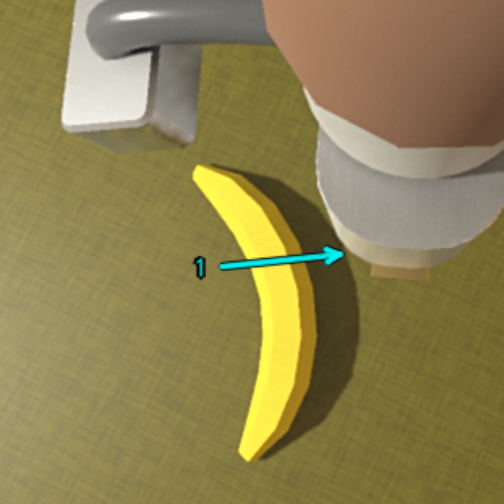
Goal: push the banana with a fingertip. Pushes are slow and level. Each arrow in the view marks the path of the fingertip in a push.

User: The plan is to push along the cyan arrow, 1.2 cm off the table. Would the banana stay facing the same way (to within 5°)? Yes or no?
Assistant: No
